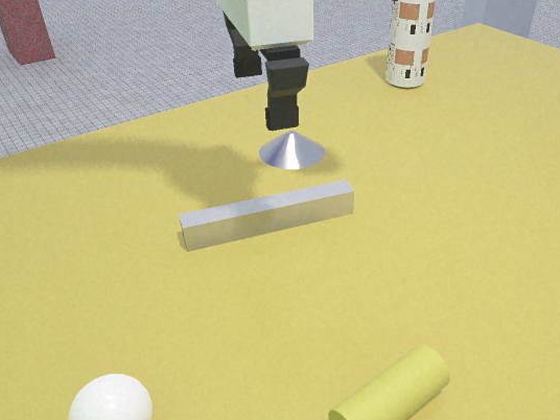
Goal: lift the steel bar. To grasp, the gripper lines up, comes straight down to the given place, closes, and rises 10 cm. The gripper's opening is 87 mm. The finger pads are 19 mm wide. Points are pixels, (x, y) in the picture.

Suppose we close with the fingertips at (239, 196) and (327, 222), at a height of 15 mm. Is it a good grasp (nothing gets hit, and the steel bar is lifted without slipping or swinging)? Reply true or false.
true
